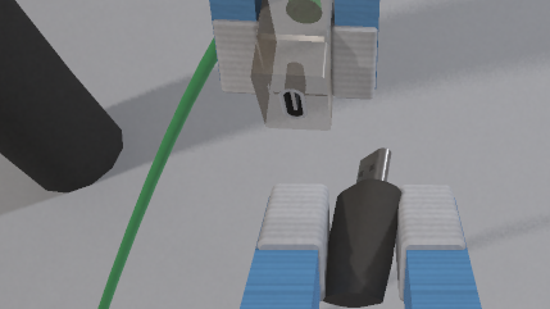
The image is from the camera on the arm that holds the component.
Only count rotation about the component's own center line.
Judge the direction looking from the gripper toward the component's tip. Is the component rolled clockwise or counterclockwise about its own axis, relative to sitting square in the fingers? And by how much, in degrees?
Clockwise, 29°
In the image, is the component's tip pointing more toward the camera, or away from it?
Away
